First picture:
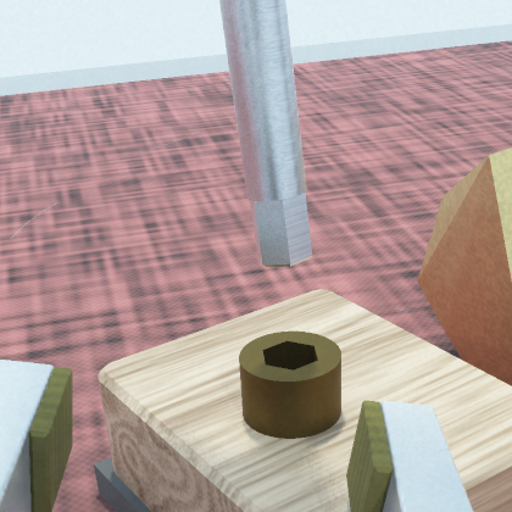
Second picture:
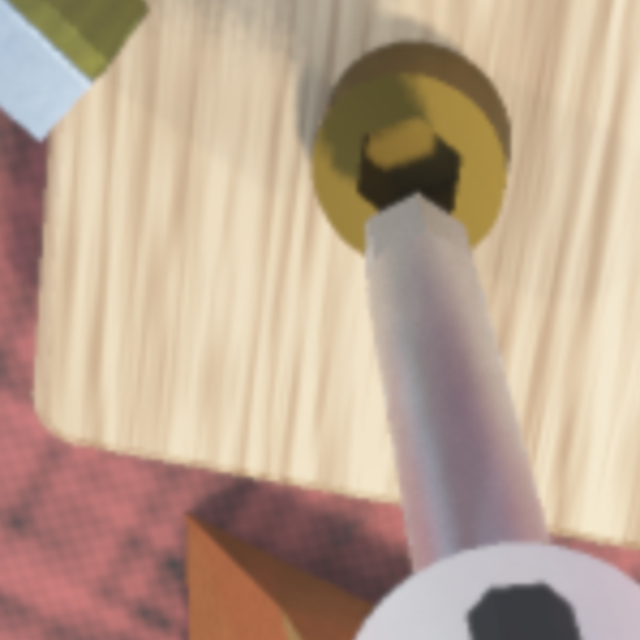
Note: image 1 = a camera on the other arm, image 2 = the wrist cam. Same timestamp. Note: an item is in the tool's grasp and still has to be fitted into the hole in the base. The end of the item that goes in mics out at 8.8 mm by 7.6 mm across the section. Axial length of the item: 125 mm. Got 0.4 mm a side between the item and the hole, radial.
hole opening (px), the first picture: [290, 355]
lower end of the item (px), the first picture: [285, 259]
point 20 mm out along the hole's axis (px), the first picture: [286, 235]
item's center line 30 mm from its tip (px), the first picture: [258, 45]
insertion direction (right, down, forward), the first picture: [0.05, 0.82, 0.57]
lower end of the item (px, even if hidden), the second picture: [413, 246]
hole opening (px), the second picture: [409, 174]
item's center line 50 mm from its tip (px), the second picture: [473, 513]
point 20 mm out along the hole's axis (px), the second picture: [390, 251]
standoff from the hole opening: 15.4 mm
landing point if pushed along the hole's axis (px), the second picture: [427, 188]
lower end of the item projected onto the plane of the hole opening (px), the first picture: [288, 349]

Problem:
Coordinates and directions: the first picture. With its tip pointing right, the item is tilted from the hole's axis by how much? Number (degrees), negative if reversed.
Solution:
5

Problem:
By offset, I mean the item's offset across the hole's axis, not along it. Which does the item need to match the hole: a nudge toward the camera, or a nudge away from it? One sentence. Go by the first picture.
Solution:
It needs a nudge toward the camera.

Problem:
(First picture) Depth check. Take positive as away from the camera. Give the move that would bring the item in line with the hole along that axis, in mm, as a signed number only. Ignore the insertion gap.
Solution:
-1.8

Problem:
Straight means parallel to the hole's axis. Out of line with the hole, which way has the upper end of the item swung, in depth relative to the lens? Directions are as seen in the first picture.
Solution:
Away from the lens

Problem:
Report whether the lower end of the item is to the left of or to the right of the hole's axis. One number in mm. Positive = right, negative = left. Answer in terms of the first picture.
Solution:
-0.3

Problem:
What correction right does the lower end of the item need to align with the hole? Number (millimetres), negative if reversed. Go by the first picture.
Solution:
0.3
